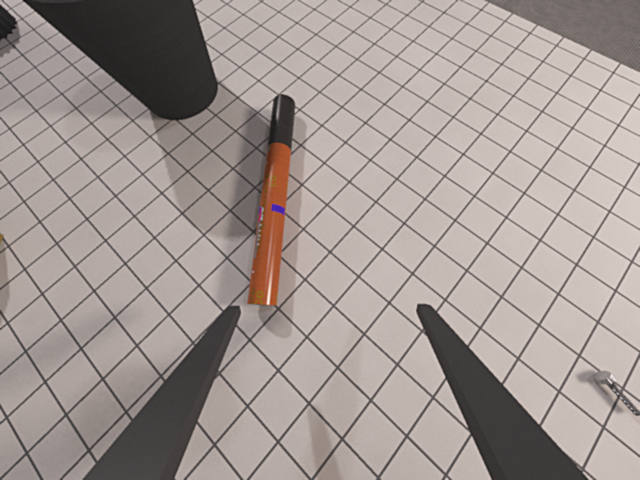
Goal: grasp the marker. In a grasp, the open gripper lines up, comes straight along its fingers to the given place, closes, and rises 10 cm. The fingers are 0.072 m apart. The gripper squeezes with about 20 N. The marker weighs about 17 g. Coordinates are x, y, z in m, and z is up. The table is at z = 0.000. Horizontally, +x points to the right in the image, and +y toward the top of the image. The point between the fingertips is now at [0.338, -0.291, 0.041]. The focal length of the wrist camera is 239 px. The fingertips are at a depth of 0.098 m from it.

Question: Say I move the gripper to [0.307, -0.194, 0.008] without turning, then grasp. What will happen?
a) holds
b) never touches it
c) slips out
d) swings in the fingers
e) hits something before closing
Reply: a

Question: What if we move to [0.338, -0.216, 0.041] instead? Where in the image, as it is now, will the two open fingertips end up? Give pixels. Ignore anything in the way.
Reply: [255, 154] and [398, 151]

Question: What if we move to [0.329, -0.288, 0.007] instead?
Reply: [248, 304] and [378, 303]

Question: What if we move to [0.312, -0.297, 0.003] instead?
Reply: [218, 320] and [347, 319]

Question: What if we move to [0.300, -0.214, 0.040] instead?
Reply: [185, 154] and [324, 150]

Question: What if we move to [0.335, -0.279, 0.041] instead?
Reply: [237, 279] and [407, 277]

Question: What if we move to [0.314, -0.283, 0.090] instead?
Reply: [70, 265] and [381, 260]
